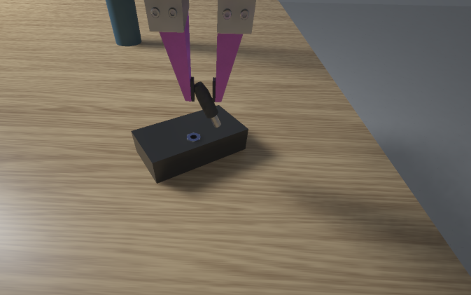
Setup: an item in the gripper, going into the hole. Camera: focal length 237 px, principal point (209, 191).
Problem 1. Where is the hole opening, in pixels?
(193, 136)
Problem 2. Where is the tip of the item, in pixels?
(218, 126)
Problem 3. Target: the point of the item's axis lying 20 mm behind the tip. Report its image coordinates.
(207, 103)
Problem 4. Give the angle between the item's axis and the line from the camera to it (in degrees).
59
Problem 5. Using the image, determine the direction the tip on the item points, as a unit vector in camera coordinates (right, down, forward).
[0.41, 0.59, 0.69]
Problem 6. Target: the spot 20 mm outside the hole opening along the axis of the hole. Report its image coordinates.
(192, 115)
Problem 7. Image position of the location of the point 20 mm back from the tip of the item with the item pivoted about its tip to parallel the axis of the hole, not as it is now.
(219, 101)
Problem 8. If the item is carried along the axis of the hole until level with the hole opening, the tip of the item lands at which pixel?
(217, 143)
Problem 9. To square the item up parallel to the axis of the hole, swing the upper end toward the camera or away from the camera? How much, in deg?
1° away
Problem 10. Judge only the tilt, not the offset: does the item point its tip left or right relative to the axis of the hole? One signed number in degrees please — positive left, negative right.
-25
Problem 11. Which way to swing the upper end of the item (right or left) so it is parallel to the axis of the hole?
right
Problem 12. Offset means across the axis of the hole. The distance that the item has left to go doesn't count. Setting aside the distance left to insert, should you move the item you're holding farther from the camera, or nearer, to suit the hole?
Farther
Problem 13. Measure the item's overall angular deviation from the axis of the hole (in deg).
25
